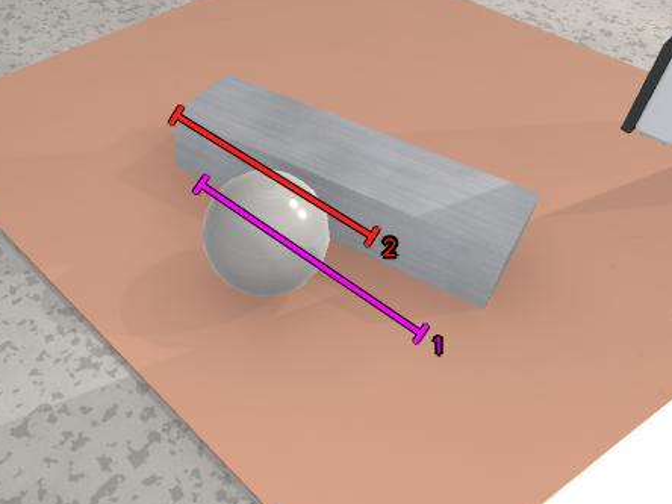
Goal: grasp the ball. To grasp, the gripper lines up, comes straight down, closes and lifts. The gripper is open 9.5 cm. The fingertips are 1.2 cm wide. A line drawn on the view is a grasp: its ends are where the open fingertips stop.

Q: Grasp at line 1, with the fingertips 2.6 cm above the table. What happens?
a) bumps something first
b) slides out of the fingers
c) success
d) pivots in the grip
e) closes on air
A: c
